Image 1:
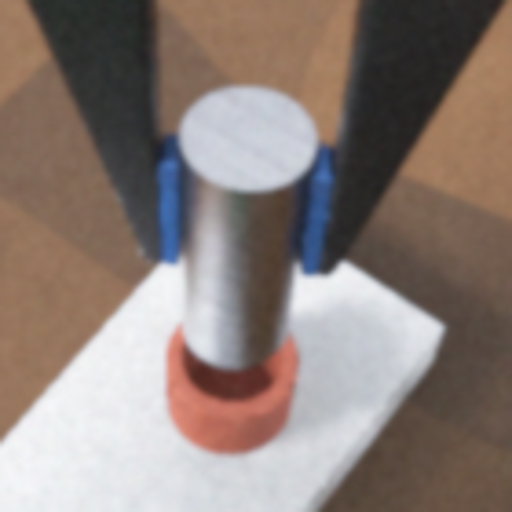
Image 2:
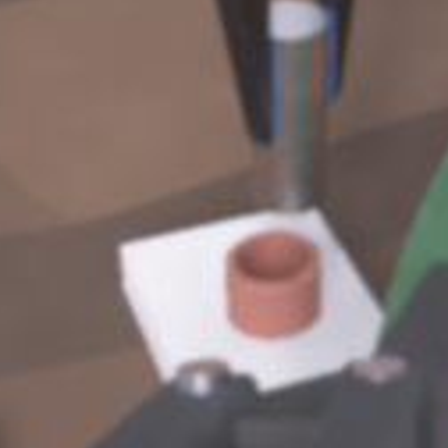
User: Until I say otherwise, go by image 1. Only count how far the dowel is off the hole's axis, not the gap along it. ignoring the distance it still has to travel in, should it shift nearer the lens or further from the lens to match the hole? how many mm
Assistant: further from the lens, 4.2 mm
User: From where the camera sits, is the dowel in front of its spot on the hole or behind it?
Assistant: in front
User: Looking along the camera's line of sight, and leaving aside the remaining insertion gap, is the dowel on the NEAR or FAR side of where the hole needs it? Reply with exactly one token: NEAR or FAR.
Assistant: NEAR
